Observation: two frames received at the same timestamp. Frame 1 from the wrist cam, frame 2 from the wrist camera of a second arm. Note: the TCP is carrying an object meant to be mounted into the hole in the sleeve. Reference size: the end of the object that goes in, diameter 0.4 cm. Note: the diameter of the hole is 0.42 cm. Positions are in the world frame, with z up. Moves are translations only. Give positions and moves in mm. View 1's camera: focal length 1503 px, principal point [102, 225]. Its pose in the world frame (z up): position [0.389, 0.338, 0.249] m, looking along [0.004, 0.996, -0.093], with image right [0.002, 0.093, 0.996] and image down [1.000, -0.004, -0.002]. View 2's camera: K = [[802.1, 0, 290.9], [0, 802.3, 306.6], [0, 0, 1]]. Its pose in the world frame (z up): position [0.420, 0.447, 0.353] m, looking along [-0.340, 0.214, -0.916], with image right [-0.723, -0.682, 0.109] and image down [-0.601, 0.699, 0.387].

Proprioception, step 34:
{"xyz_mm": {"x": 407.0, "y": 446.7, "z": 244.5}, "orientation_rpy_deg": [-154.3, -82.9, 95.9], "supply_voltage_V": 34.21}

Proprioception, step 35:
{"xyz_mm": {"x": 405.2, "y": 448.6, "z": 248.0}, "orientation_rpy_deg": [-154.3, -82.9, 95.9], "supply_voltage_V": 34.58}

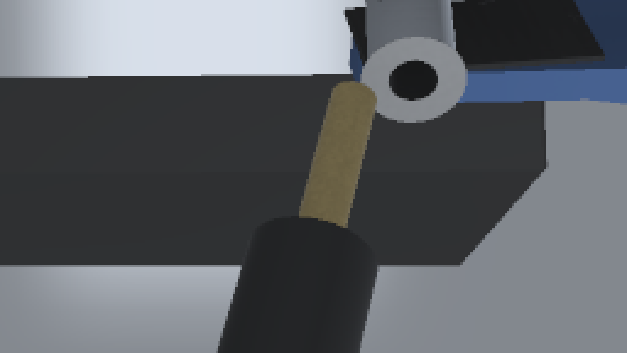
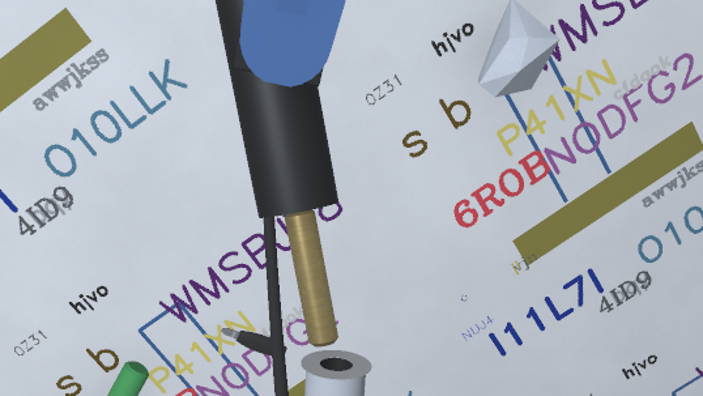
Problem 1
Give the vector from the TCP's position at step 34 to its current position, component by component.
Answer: {"x": -1.8, "y": 1.9, "z": 3.5}
